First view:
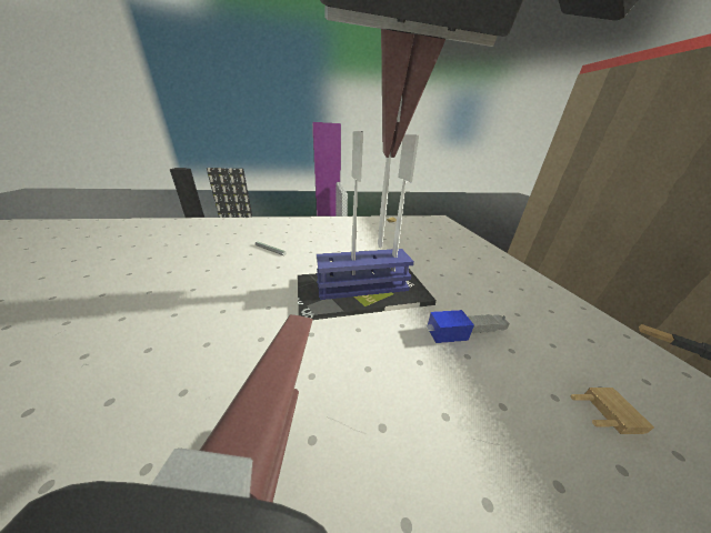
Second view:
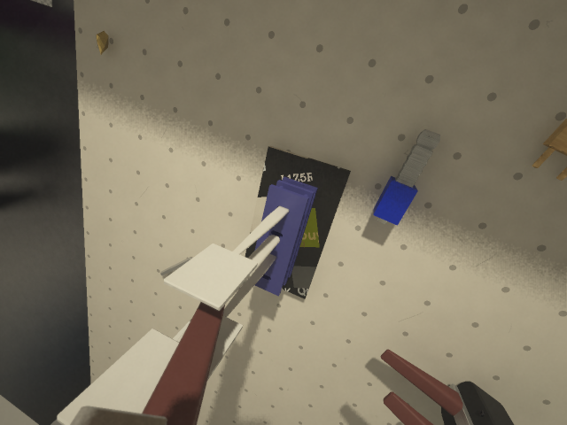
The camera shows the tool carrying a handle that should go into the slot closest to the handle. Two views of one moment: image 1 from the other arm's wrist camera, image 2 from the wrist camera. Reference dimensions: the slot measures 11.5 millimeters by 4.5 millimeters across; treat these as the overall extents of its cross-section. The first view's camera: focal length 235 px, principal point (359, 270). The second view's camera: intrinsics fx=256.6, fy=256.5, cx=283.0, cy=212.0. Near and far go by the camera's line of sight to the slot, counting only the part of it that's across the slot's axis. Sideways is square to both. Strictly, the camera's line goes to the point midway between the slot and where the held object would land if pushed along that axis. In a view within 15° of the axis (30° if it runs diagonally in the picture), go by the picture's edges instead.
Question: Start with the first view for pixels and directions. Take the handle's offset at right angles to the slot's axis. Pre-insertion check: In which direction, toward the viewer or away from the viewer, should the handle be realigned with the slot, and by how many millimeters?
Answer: Away from the viewer, 1.5 mm
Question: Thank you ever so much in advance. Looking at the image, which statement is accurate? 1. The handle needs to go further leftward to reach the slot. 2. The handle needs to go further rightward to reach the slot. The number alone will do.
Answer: 1
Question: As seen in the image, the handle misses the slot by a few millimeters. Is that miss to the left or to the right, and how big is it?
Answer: To the right, 5.2 mm
